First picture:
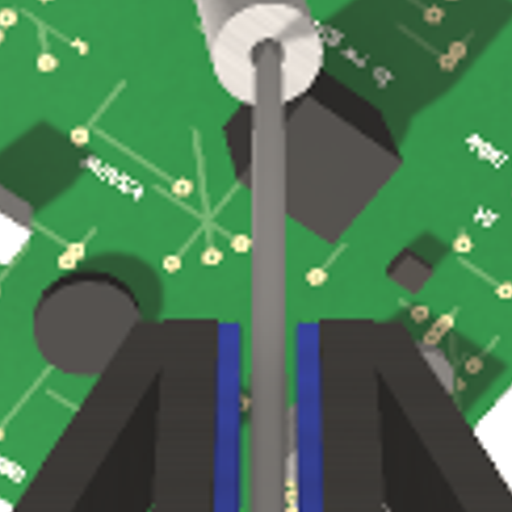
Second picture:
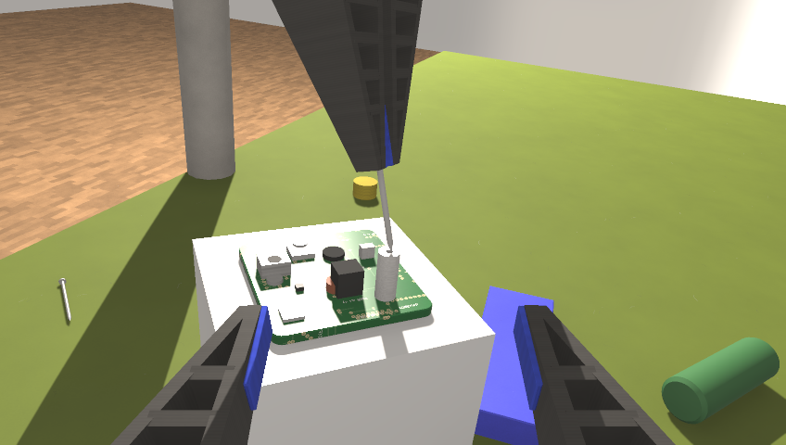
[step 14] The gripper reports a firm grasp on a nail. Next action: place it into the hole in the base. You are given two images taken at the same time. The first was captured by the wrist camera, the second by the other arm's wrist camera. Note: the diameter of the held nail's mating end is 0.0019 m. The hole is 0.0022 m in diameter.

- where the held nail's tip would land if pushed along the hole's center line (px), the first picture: (268, 44)
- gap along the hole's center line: 0 mm
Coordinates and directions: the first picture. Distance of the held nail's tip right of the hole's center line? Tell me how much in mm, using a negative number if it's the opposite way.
0
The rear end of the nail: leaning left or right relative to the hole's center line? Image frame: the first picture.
left
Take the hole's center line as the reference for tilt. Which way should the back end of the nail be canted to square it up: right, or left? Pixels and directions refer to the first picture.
It should be canted right.
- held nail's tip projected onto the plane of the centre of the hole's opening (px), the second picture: (391, 252)
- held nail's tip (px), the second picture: (391, 251)
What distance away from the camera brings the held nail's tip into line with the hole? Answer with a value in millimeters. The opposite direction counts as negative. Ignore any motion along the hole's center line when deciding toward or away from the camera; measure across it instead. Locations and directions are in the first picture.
1
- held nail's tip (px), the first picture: (268, 45)
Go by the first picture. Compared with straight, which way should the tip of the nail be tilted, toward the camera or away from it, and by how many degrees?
Away from the camera, 15.4°
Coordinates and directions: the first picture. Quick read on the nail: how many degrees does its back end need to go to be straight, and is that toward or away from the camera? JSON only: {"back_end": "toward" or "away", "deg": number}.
{"back_end": "toward", "deg": 15.4}
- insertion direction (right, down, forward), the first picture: [-0.13, -0.36, 0.93]
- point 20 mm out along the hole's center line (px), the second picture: (395, 191)
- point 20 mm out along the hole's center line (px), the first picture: (315, 194)
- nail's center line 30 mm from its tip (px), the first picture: (268, 423)
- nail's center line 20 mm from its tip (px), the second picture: (382, 187)
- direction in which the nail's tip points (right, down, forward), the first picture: [0.00, -0.63, 0.78]
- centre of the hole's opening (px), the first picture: (267, 54)
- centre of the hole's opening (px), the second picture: (389, 251)
